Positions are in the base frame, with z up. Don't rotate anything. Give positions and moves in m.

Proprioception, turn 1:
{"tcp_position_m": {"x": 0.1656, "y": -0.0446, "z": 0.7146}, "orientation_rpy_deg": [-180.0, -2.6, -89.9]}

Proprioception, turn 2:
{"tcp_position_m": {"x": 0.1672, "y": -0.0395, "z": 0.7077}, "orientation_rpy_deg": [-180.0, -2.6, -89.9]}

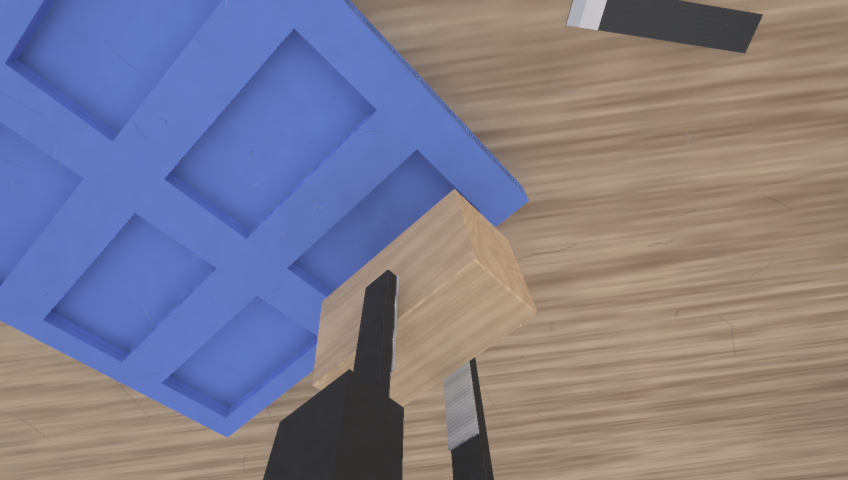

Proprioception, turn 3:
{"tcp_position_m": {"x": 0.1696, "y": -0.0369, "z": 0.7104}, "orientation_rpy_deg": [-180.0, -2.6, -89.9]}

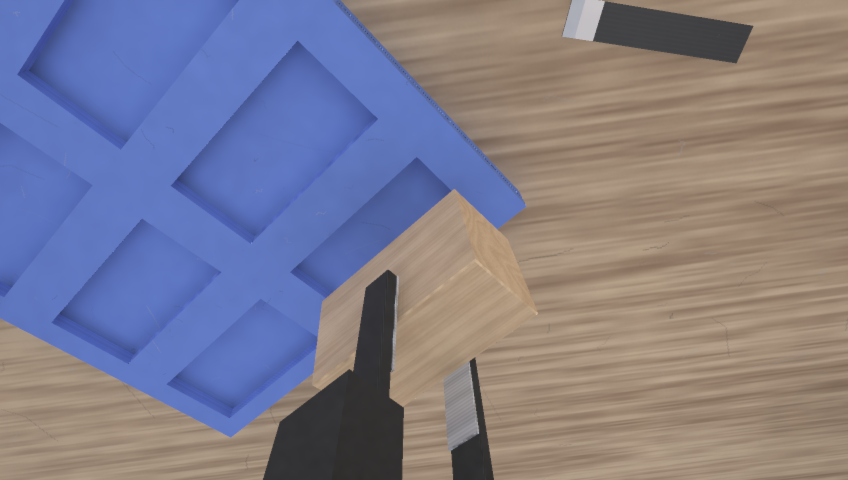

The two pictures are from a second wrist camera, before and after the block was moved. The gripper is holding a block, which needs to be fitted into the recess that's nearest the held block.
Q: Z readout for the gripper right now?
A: 0.7104
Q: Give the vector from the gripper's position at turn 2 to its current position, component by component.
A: {"x": 0.0024, "y": 0.0026, "z": 0.0027}
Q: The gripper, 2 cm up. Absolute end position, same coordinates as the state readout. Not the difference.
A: {"x": 0.1696, "y": -0.0369, "z": 0.7304}
